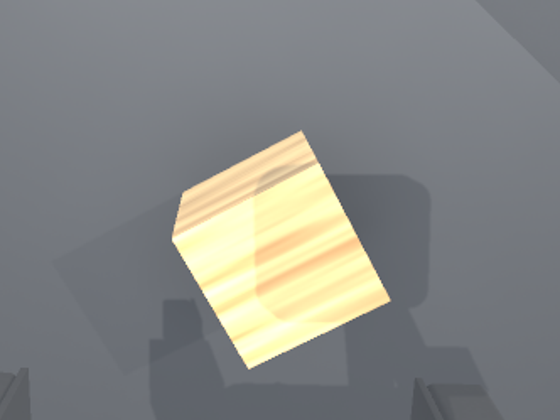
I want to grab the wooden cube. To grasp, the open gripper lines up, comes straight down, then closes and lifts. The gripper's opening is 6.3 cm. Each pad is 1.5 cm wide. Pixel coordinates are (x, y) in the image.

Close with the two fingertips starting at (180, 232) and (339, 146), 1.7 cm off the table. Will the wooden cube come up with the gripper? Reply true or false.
true
